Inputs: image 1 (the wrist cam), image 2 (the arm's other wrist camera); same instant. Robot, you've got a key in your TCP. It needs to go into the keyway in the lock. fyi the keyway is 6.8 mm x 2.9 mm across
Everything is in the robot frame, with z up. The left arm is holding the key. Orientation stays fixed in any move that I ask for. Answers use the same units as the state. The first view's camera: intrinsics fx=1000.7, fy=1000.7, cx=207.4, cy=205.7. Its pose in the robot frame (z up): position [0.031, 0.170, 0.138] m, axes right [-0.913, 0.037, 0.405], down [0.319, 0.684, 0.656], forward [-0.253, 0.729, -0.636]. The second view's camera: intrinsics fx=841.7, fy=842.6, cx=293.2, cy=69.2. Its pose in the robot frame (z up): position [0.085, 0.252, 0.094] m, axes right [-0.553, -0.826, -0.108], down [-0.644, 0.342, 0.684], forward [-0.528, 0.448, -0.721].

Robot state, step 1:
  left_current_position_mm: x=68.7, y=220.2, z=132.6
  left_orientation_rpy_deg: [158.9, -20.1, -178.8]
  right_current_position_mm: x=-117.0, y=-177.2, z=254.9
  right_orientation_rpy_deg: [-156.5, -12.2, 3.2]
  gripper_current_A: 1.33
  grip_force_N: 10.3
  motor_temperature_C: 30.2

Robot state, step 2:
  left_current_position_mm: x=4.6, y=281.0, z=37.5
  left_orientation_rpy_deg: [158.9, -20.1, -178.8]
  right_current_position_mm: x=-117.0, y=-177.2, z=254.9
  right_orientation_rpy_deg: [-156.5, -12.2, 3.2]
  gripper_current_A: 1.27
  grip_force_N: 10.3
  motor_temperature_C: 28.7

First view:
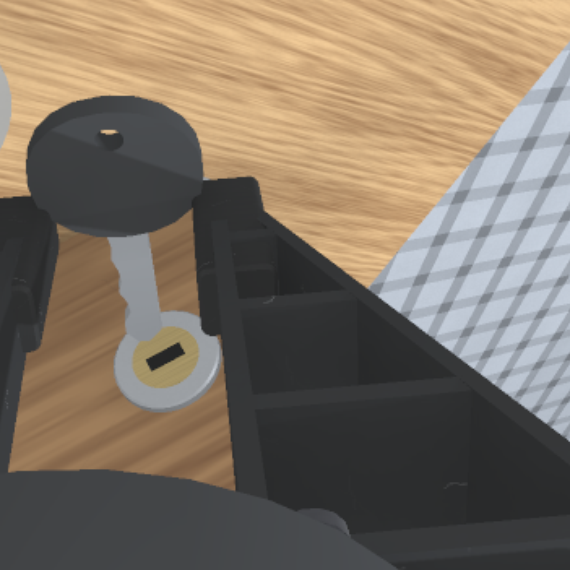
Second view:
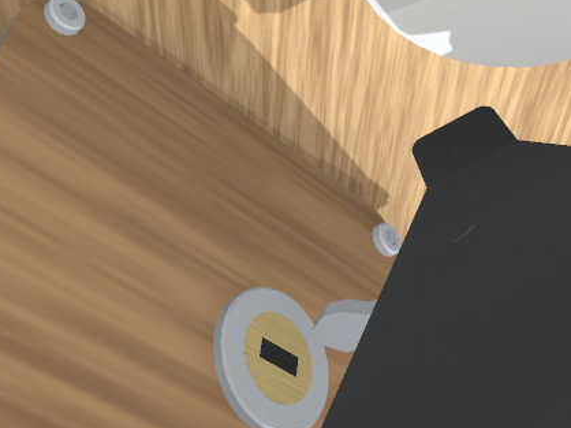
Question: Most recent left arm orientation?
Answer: [158.9, -20.1, -178.8]
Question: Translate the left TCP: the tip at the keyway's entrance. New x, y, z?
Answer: x=1.4, y=289.0, z=37.8
